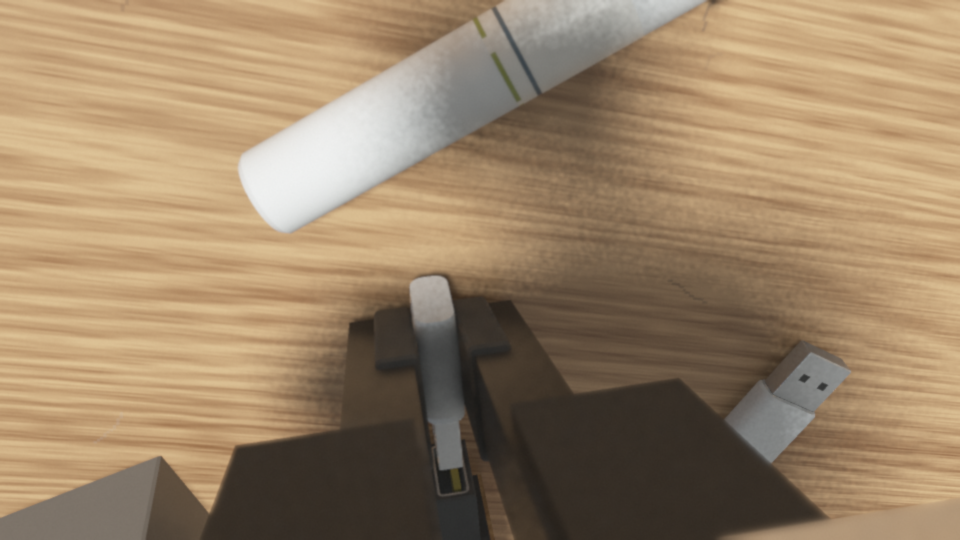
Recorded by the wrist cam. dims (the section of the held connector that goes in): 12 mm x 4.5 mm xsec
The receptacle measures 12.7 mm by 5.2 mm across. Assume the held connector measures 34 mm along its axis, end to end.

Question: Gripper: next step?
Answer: It's lined up and straight, so slide it straight in.
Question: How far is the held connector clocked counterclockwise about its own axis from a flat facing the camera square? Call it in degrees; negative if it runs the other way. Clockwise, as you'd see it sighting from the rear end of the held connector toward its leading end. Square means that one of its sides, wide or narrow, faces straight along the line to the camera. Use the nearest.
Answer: 3
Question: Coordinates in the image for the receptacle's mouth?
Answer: [449, 468]
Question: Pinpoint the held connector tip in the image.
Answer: [447, 446]
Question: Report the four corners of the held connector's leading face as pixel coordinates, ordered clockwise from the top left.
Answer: [432, 426], [455, 423], [463, 467], [439, 471]
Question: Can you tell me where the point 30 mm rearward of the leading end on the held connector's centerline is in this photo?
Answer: [433, 319]
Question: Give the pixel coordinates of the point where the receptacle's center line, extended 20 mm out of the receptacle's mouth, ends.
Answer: [440, 390]
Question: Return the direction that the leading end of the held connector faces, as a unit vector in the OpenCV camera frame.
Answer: [0.06, 0.83, 0.55]
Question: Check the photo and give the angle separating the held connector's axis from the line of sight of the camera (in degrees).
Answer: 46 degrees
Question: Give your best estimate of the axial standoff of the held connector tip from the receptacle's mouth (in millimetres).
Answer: 6.1 mm
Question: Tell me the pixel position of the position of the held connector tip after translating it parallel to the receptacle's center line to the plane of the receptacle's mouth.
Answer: [450, 469]
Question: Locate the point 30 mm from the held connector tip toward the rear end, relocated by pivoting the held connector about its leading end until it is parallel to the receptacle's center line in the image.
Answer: [433, 320]
